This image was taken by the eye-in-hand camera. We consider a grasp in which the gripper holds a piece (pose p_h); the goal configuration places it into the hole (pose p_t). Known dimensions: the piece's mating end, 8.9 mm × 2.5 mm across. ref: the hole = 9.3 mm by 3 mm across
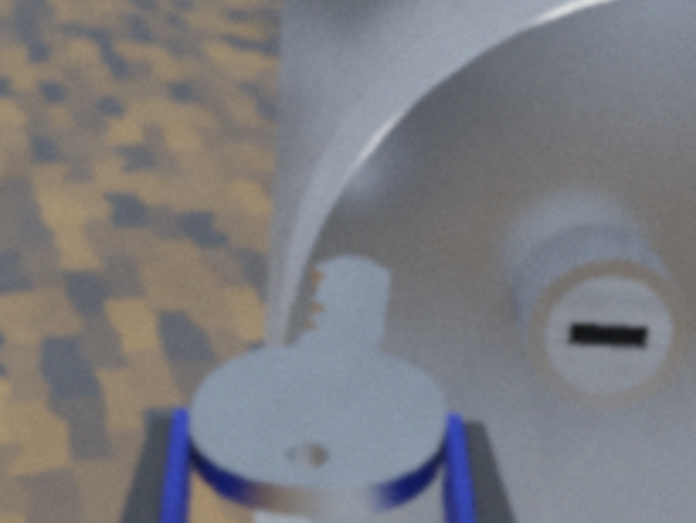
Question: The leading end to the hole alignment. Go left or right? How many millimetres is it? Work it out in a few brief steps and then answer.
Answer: Leading end at [353, 266], hole at [608, 335]
Gap along the axis ≈ 0.5 mm
Pushed straight in, it lands at [353, 264]
Its miss has a component of 225.2 px left
Scale that way ≈ 8.54 px/mm
Offset = 225.2 / 8.54 = 26.4 mm
Answer: Right, 26.4 mm

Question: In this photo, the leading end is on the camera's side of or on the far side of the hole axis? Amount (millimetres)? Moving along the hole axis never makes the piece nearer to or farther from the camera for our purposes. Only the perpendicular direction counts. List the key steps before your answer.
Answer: Leading end at [353, 266], hole at [608, 335]
Gap along the axis ≈ 0.5 mm
Pushed straight in, it lands at [353, 264]
Its miss has a component of 135.7 px towards the camera
Scale that way ≈ 7.87 px/mm
Offset = 135.7 / 7.87 = 17.2 mm
Answer: Camera's side, 17.2 mm

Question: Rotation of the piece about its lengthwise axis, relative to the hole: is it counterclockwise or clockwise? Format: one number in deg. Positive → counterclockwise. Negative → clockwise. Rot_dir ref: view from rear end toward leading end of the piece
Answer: 3

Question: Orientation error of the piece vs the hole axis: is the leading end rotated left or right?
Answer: Right

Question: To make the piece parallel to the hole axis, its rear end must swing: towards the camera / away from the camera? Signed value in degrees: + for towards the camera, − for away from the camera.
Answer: 6

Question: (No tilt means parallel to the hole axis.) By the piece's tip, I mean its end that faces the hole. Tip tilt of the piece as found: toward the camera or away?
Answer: As found, the tip is tilted 6° toward the camera.

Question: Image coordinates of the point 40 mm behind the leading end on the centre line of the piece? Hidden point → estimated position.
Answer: [309, 463]

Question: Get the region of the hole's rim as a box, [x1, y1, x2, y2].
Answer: [567, 321, 649, 349]

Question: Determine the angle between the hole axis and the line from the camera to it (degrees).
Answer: 25°

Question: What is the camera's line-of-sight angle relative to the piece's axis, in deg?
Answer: 29°

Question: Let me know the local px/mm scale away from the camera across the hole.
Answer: 7.7

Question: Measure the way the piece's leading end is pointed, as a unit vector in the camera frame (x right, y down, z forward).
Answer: [0.16, -0.46, 0.87]
